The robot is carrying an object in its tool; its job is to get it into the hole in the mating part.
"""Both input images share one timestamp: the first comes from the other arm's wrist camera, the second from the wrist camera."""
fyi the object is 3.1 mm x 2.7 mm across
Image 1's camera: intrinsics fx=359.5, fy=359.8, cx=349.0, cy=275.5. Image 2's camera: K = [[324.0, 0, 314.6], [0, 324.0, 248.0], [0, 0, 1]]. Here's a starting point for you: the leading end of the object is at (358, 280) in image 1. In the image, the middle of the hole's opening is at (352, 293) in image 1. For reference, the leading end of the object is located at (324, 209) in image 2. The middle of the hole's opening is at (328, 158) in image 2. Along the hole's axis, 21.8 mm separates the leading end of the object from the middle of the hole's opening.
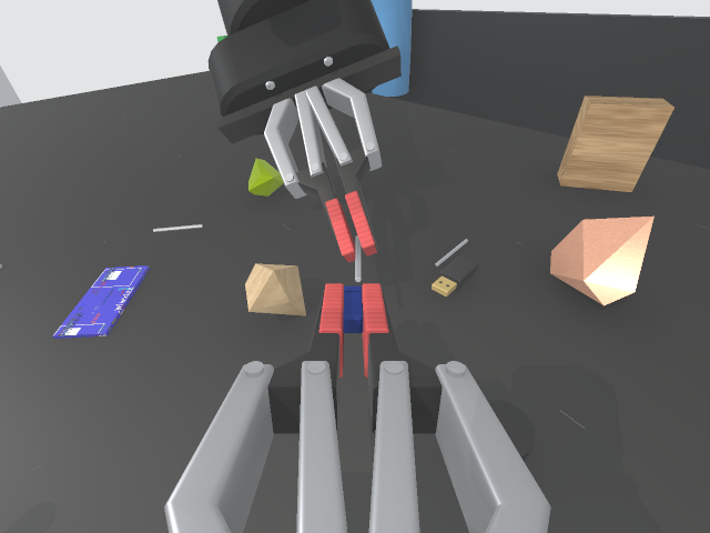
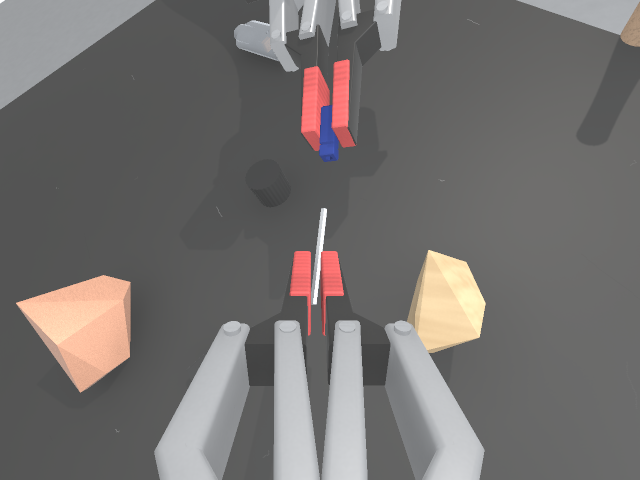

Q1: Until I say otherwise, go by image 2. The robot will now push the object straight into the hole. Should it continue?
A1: No. Swing the object's rear end 4.1° right and 8.3° farther from the camera, pivoting on its tip. Twist it 17.7° counterclockwise, as seen from its rear end. Shift the object 1.2 mm right and 5.0 mm closer to the camera. Then push it straight in.
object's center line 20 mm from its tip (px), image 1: (358, 257)
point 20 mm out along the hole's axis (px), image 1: (352, 273)
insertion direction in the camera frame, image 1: [0.00, 0.42, -0.91]
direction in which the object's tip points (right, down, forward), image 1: [-0.02, 0.56, -0.83]
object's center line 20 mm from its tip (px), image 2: (319, 252)
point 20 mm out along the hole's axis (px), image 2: (327, 201)
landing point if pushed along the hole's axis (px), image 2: (325, 162)
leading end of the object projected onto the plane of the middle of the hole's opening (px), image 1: (359, 302)
